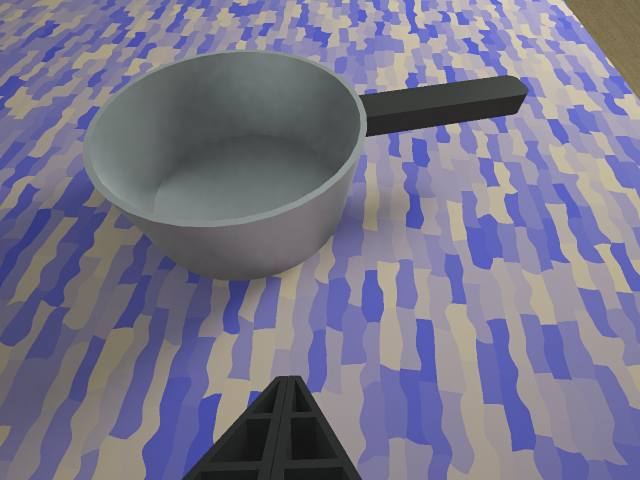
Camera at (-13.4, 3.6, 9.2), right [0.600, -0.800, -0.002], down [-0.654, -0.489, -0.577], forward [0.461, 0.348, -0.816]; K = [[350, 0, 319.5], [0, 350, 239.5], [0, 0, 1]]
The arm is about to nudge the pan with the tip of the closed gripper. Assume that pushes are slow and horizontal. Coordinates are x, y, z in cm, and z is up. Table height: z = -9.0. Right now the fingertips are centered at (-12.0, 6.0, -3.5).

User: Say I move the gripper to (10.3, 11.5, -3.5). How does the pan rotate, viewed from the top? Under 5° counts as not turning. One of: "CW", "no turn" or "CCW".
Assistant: CCW

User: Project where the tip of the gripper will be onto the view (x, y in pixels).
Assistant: (434, 64)

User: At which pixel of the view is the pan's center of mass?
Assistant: (252, 170)

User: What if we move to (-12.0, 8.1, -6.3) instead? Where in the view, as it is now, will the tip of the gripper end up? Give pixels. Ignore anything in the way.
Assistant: (255, 376)

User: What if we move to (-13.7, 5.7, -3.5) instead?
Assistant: (262, 448)

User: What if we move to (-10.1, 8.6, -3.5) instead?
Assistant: (268, 310)

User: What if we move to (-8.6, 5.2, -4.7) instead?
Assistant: (360, 342)
